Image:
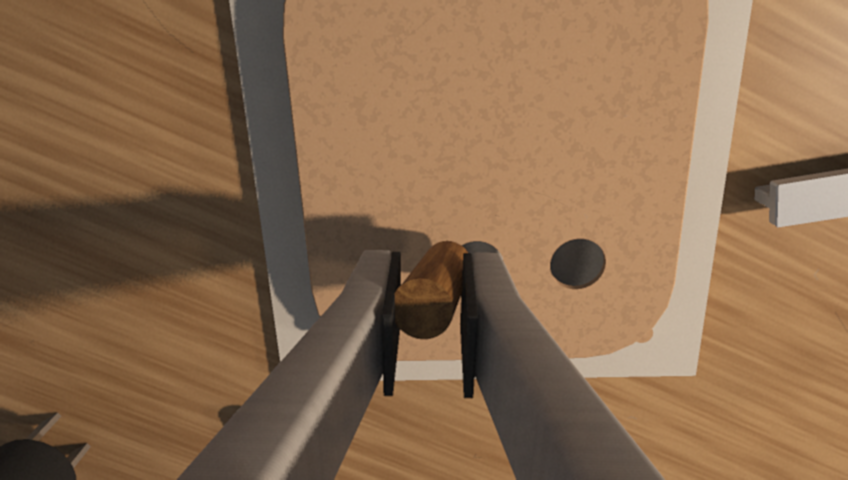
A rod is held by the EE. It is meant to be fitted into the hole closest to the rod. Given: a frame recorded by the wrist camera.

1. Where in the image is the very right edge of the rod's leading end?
(470, 262)

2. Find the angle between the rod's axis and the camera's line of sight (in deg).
14.4°

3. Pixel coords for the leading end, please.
(447, 263)

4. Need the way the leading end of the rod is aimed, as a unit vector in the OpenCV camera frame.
[0.16, -0.18, 0.97]

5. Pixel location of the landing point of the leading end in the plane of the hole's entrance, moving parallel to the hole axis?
(447, 251)

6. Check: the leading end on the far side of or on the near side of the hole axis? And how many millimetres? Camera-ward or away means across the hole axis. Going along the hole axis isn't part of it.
near side, 4 mm

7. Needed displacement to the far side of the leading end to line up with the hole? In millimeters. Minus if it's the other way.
4

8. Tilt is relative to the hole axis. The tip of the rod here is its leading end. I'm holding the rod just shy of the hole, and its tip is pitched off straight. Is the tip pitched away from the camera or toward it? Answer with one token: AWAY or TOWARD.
AWAY

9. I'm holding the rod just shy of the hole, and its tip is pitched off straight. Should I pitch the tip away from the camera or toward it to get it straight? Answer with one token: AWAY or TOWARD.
TOWARD

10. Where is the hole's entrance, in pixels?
(476, 266)

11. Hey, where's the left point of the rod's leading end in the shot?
(424, 265)

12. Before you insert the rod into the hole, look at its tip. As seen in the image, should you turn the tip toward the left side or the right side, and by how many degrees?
The left side, 6.7 degrees
